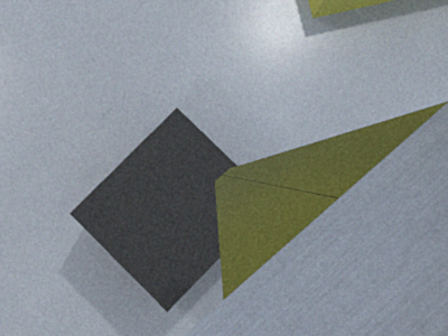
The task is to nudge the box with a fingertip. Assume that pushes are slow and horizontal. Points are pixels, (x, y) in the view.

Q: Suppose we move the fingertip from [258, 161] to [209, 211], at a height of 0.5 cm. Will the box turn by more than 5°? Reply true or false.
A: true
